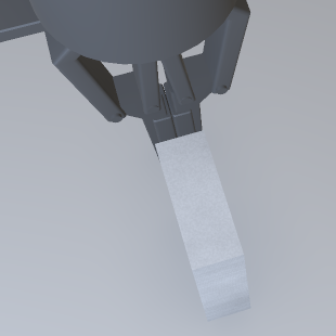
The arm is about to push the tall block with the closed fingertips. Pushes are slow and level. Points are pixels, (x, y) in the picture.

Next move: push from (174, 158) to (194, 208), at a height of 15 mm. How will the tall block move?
It slides along with almost no turn.
